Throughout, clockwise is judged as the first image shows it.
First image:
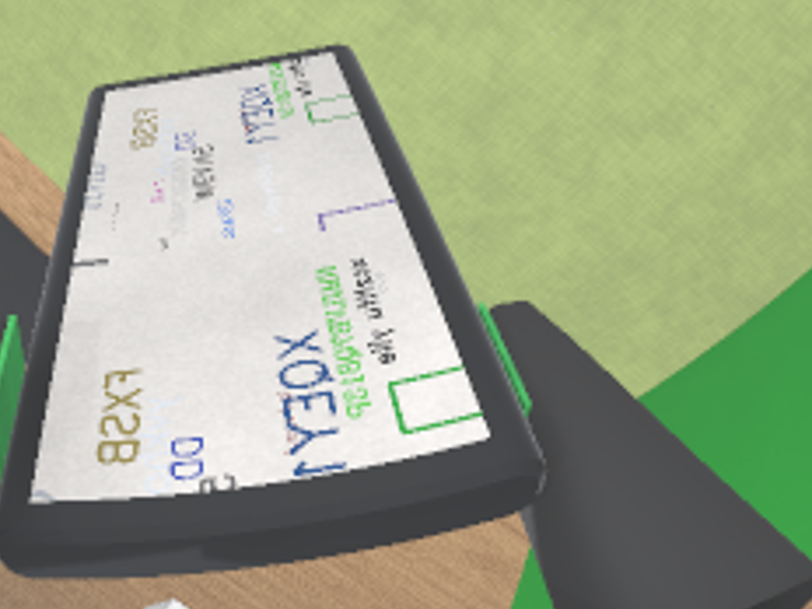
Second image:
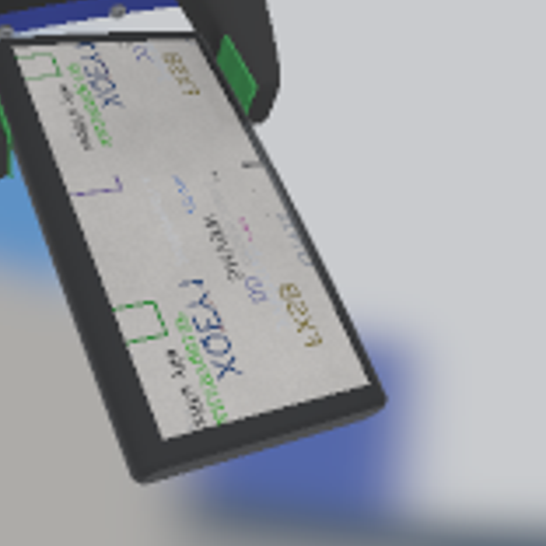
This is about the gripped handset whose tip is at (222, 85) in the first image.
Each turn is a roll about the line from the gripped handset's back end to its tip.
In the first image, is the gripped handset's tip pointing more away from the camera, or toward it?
Away
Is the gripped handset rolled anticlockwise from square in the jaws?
Yes
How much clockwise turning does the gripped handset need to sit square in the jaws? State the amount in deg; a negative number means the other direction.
11
